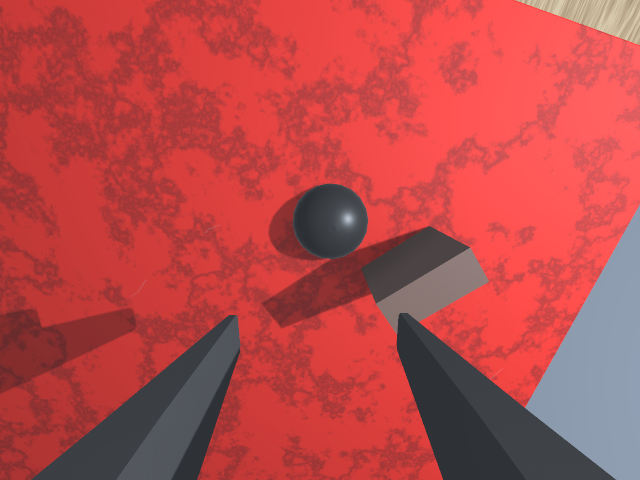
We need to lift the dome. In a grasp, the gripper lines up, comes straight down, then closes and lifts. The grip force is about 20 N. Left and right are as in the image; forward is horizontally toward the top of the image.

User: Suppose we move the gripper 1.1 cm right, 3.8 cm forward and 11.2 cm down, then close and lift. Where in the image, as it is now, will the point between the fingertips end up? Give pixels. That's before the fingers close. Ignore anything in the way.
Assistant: (331, 203)

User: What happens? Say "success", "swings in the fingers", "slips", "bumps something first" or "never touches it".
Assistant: slips

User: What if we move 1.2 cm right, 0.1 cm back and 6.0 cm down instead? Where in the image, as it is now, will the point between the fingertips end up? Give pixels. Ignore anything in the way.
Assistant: (336, 277)

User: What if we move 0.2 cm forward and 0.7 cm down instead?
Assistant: (318, 317)
